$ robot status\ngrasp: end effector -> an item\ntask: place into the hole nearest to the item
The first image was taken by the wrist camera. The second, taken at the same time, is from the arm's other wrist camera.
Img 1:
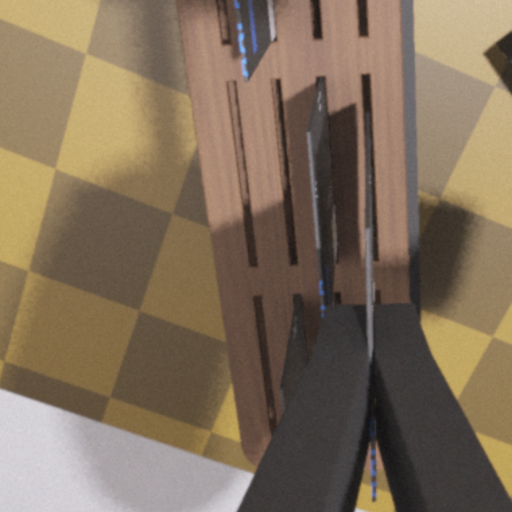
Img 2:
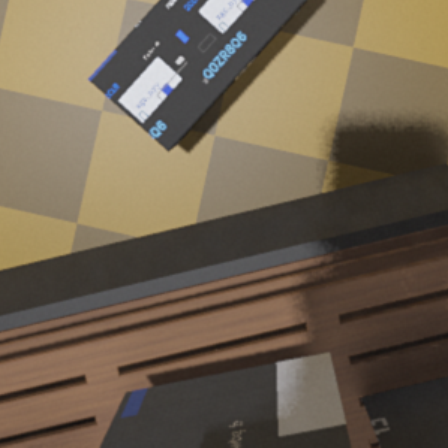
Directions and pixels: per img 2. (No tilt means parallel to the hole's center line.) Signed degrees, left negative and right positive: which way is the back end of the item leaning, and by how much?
-2.1°
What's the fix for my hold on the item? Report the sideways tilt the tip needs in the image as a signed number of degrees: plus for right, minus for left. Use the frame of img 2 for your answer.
-2.1°
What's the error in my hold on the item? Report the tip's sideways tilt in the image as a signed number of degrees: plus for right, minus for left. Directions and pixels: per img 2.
2.1°
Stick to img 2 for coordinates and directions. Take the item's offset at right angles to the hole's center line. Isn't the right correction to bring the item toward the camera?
No
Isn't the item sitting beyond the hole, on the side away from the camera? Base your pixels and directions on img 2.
No
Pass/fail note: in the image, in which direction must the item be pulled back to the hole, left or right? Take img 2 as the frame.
Left
